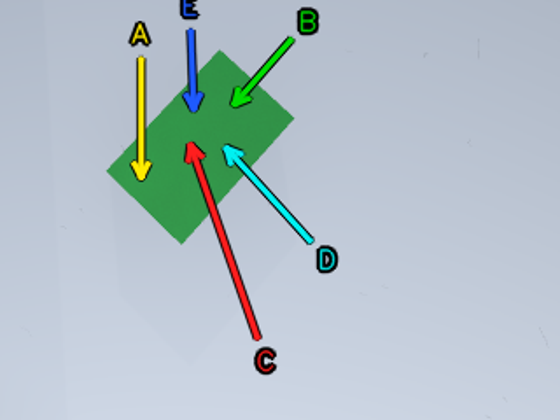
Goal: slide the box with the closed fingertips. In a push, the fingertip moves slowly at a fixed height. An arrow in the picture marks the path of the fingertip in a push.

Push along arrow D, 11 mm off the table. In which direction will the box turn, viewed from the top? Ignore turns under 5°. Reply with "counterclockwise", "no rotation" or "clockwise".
counterclockwise
